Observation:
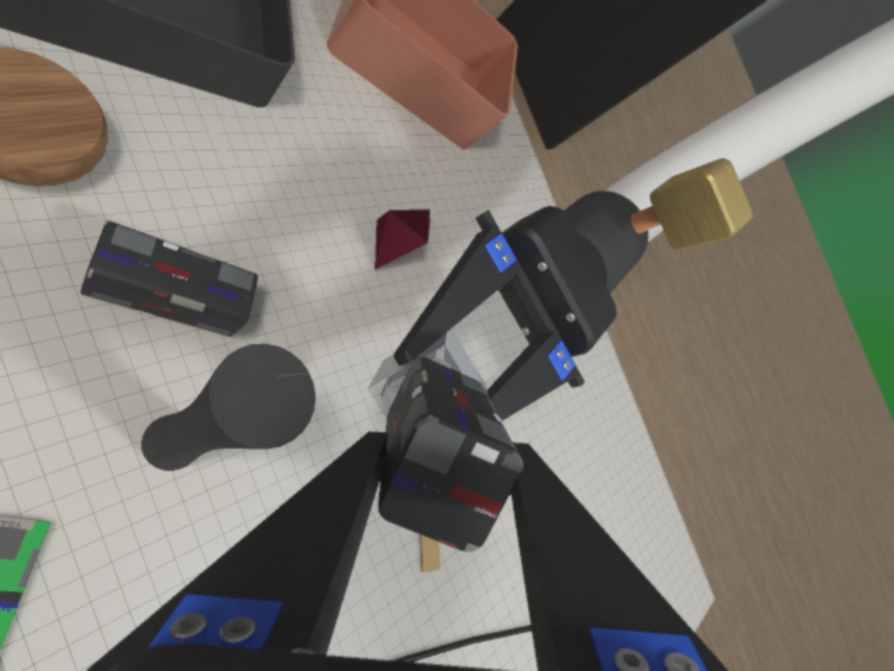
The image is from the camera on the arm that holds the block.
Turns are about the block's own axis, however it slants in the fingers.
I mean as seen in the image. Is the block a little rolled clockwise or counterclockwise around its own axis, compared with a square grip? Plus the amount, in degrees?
22 degrees clockwise
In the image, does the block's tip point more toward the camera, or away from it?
away
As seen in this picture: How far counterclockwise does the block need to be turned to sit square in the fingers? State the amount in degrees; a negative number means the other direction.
22
